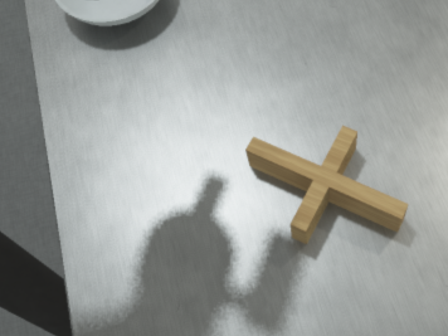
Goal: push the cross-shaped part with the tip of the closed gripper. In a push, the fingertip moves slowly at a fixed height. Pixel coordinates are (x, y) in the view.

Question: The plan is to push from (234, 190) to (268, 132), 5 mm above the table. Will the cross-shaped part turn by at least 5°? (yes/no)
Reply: yes
